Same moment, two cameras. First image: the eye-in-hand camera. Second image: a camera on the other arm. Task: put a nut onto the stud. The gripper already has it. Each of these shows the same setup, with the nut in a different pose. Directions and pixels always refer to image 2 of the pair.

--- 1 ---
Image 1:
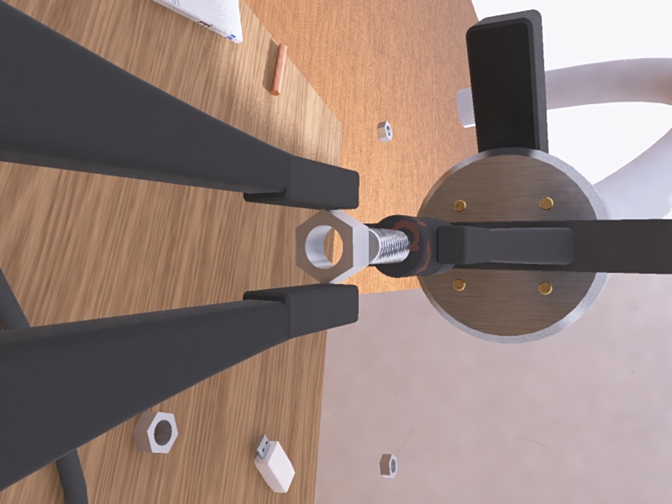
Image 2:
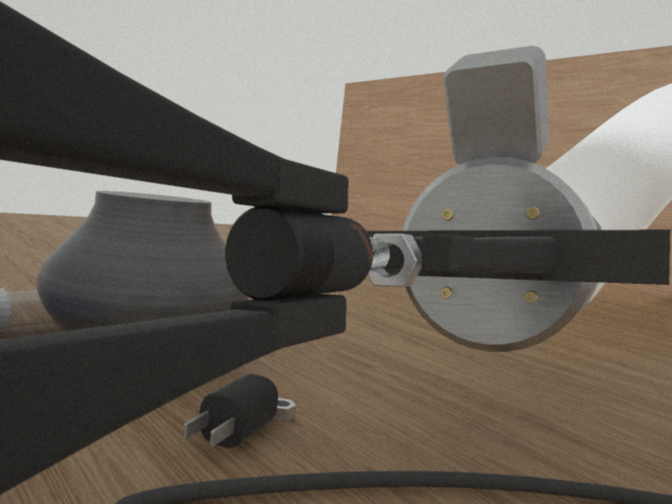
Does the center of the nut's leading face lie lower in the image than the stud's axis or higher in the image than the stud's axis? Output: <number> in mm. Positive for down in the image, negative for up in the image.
1
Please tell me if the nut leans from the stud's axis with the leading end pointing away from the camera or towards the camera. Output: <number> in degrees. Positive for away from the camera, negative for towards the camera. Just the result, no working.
-2
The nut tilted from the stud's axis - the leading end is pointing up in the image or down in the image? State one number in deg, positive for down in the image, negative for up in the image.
-1
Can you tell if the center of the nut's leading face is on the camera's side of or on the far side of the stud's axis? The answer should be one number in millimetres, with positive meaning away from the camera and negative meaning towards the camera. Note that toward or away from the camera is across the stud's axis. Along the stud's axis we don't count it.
0
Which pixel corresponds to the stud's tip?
(374, 254)
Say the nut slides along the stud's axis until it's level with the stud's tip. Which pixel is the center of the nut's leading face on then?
(374, 260)

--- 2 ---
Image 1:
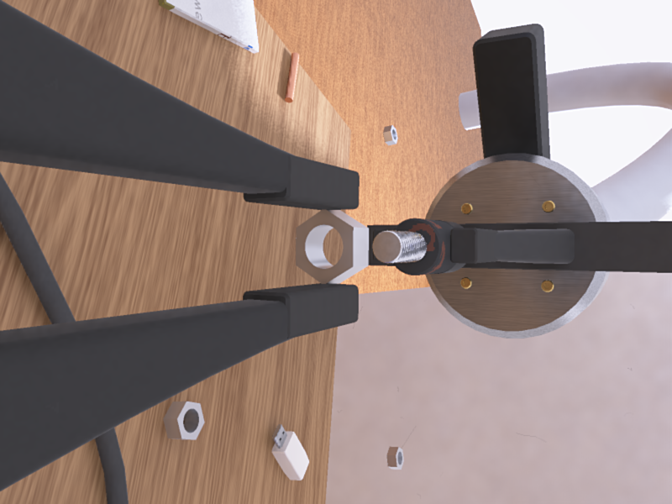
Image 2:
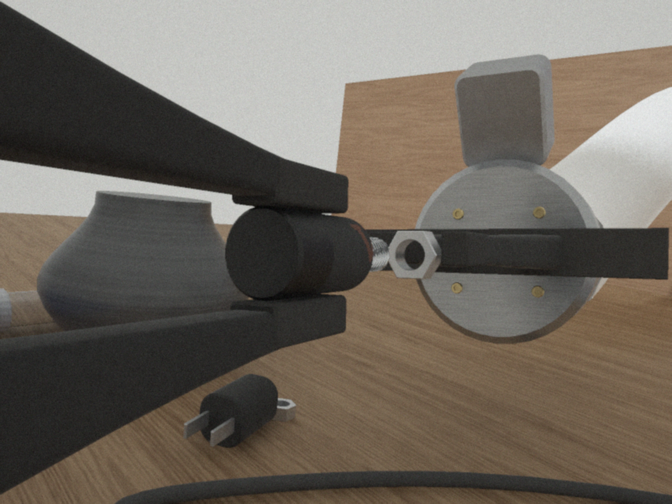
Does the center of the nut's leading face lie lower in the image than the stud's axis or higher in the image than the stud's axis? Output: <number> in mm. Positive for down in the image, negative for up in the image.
0
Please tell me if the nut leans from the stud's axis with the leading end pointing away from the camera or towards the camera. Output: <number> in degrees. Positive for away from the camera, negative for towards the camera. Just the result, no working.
0
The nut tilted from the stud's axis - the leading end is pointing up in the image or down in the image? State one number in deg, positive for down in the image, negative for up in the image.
0
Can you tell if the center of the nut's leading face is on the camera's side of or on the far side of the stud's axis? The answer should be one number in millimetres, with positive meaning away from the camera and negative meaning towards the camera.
0
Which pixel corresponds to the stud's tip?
(374, 254)
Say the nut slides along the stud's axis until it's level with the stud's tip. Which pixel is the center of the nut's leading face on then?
(374, 254)

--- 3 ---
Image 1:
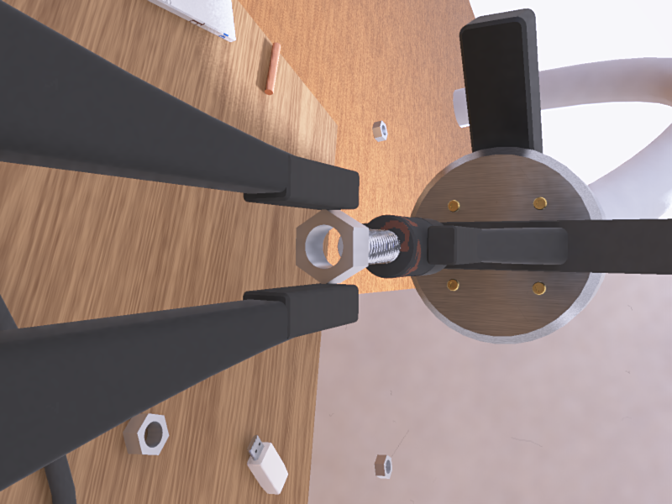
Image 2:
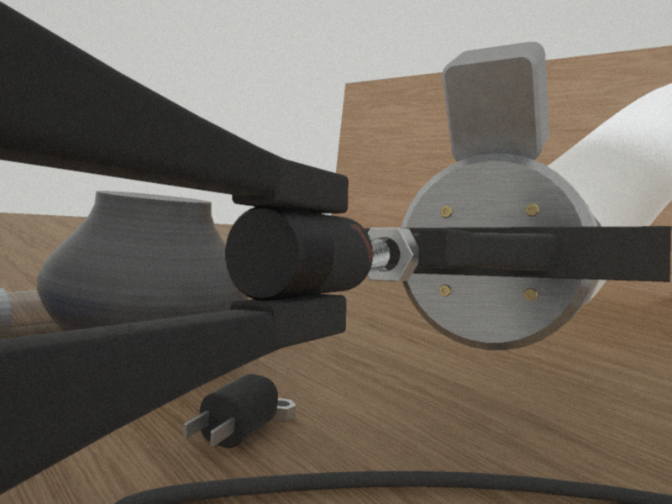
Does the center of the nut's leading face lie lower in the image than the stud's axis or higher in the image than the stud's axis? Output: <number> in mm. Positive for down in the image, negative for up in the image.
0
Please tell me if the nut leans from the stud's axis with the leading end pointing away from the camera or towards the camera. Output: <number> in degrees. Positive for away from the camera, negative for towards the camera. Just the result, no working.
0
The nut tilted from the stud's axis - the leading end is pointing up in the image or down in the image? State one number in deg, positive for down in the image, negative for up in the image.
0
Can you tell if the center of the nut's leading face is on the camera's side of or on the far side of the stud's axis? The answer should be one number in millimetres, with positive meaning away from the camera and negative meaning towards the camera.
0
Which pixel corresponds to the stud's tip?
(374, 254)
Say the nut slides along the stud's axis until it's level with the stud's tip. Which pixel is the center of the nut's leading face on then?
(374, 254)

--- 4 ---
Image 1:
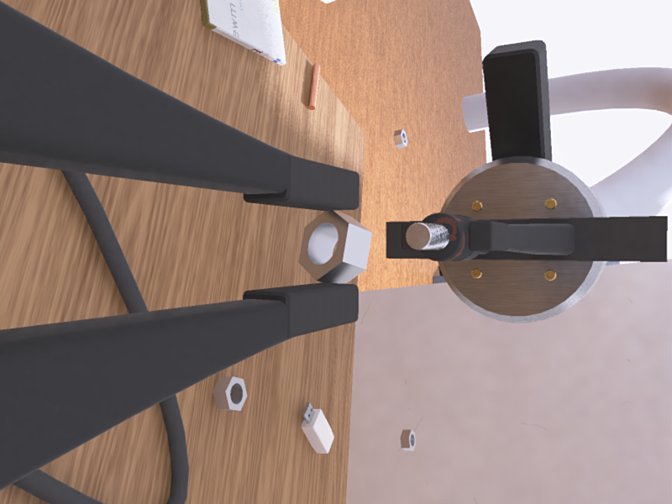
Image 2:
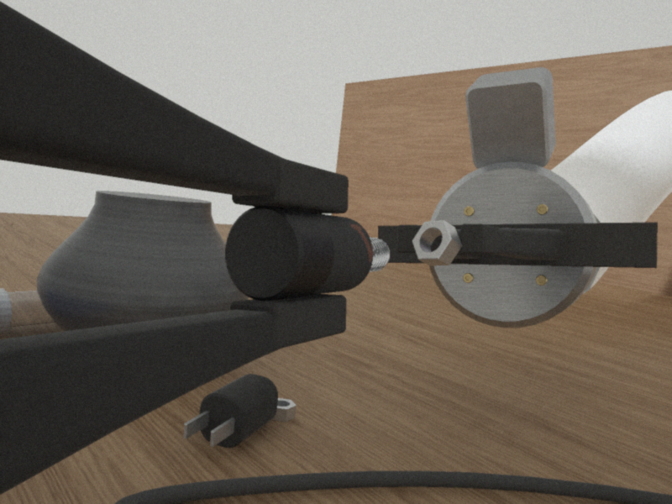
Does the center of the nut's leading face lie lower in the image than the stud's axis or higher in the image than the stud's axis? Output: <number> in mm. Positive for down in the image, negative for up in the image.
-5
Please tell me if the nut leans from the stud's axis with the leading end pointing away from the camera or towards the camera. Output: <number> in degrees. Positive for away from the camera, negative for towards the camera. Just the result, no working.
16
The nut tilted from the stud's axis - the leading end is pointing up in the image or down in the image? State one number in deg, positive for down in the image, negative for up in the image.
-17
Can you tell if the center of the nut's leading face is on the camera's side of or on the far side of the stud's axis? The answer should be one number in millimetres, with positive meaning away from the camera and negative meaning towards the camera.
4
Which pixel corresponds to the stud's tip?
(374, 254)
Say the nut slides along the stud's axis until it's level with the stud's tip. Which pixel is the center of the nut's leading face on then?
(358, 233)
